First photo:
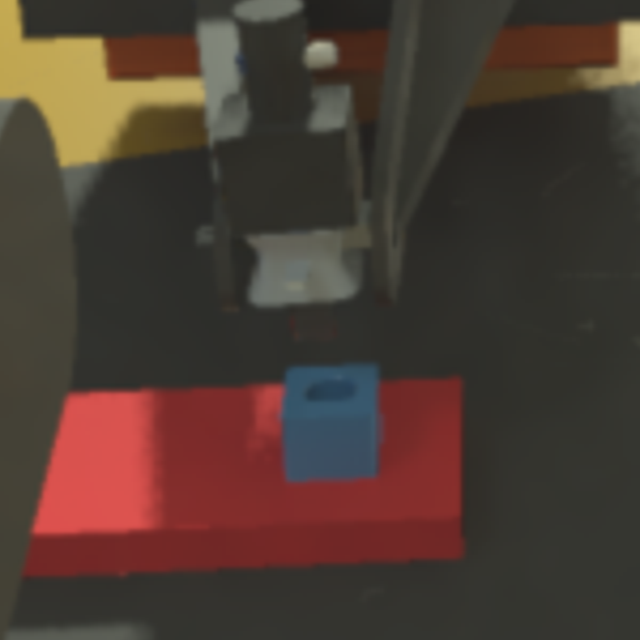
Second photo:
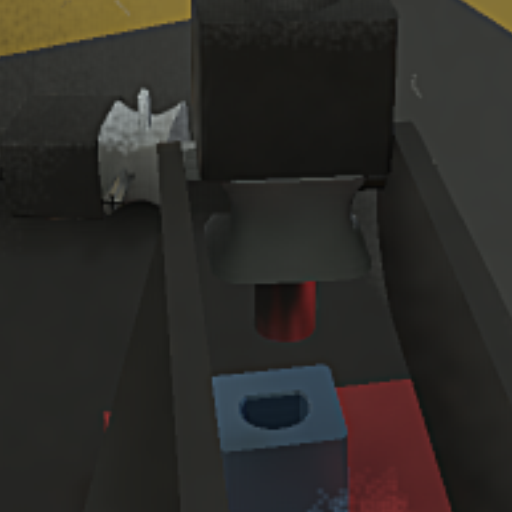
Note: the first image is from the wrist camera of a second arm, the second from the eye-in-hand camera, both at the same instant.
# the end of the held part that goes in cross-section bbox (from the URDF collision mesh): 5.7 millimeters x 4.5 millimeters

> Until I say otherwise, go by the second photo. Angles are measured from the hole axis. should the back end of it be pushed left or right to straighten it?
left

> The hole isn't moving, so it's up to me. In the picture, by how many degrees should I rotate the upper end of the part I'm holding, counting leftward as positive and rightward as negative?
3.4°

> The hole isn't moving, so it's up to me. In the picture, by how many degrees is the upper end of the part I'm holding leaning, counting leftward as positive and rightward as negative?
-3.4°

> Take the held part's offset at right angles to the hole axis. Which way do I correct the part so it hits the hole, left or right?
left
